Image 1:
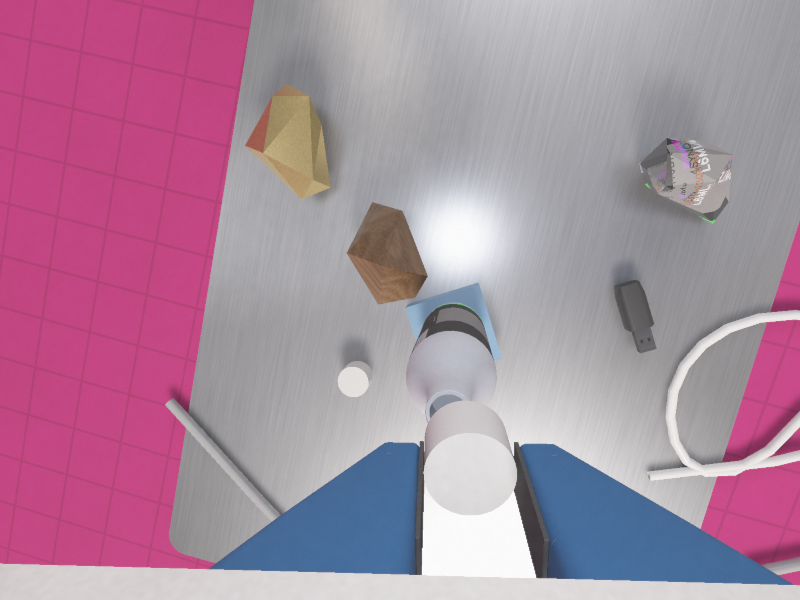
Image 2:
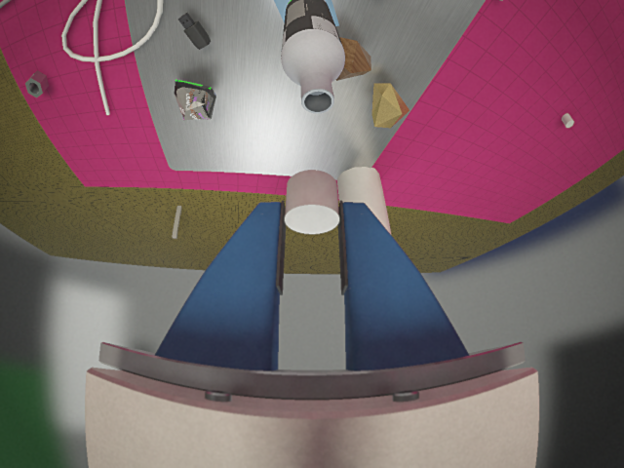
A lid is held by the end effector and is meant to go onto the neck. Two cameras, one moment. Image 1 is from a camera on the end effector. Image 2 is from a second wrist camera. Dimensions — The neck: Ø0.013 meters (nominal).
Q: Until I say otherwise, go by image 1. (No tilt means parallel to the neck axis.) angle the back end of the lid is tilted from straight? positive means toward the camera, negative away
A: -7°
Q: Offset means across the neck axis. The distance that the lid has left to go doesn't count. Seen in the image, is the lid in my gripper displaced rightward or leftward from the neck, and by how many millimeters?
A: Rightward, 3.9 mm
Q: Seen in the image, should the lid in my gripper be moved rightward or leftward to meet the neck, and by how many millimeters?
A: Leftward, 3.9 mm
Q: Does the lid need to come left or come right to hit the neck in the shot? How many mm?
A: Left, 3.9 mm
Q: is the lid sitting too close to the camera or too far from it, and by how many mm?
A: too close to the camera, 7.3 mm
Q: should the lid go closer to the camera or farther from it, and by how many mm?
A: farther from the camera, 7.3 mm
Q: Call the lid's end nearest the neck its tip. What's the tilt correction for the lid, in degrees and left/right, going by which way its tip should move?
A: 3° right
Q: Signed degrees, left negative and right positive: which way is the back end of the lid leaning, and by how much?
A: +3°
